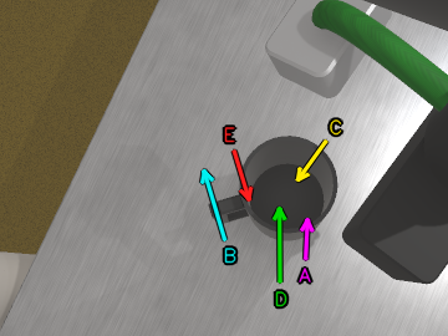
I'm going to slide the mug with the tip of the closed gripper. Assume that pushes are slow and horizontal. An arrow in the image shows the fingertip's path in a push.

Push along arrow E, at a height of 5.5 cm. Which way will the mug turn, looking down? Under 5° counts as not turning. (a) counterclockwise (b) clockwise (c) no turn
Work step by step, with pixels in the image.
The push goes from [234, 151] to [248, 199].
In the image, it goes mostly down.
The center of mass is at [280, 196].
The push's line passes left of the center of mass.
Pushing down, left of the center of mass, turns it counterclockwise.
Answer: a
